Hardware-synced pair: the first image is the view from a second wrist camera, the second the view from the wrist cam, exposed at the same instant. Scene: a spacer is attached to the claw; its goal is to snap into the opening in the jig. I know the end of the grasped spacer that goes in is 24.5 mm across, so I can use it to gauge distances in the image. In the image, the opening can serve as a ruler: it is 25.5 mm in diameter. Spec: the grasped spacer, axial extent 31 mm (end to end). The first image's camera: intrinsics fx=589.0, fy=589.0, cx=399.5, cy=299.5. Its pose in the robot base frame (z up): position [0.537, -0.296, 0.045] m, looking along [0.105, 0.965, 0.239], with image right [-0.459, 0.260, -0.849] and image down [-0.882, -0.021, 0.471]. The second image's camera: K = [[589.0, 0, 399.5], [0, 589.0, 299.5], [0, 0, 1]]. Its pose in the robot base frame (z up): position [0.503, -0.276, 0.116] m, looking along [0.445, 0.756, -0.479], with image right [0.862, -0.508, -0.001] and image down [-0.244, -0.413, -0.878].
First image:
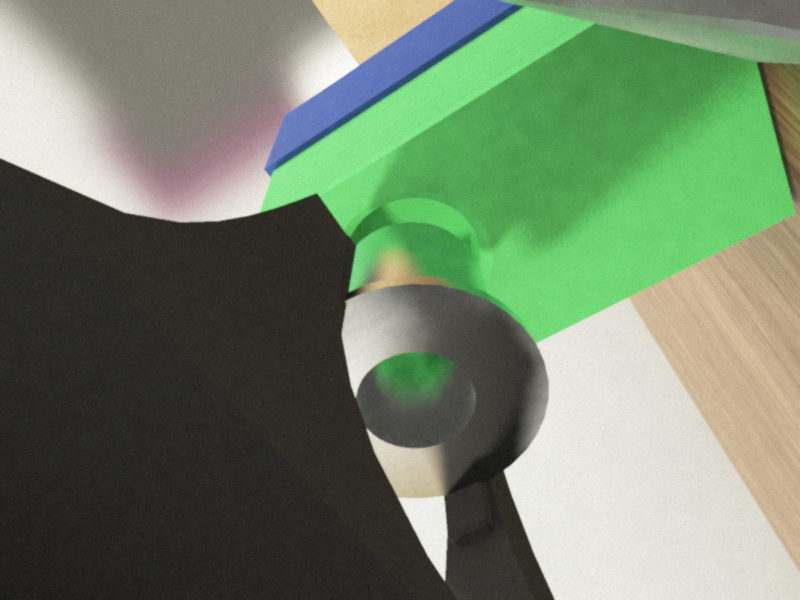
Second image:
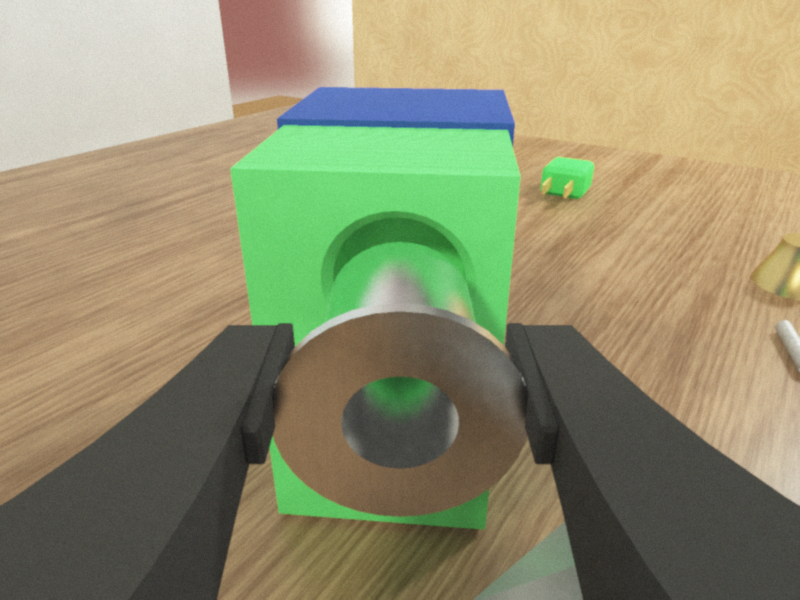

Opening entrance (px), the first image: [413, 266]
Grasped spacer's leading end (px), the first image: [411, 289]
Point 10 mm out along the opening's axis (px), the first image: [418, 295]
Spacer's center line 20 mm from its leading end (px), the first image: [413, 354]
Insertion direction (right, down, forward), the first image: [-0.06, -0.54, 0.84]
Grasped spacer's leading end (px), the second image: [400, 307]
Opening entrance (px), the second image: [397, 285]
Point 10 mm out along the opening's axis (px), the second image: [391, 311]
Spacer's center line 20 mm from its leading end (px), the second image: [400, 374]
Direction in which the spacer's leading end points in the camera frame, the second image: [0.00, -0.47, 0.88]
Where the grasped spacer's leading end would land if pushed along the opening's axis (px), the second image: [404, 282]
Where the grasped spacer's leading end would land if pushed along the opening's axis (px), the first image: [407, 262]
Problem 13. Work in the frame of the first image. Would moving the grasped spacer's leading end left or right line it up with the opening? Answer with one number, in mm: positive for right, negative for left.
+1.1
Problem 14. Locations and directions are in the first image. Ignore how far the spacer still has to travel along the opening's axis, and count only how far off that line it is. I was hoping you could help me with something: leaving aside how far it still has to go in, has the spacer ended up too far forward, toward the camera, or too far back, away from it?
forward
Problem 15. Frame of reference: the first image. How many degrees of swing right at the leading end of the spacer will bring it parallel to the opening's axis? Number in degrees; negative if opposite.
-3
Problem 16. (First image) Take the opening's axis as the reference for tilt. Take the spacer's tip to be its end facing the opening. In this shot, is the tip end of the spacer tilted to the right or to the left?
It's tilted to the right.
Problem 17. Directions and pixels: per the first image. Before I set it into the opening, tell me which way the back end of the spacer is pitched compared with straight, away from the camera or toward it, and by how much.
Toward the camera by 5°
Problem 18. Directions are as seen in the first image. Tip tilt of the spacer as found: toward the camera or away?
As found, the tip is tilted 5° away from the camera.
